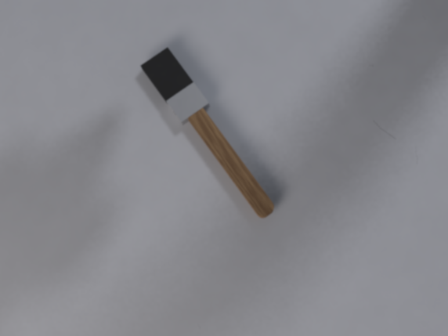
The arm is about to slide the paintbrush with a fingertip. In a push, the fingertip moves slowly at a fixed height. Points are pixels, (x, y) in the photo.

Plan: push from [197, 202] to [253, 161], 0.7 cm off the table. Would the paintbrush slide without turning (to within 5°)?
No
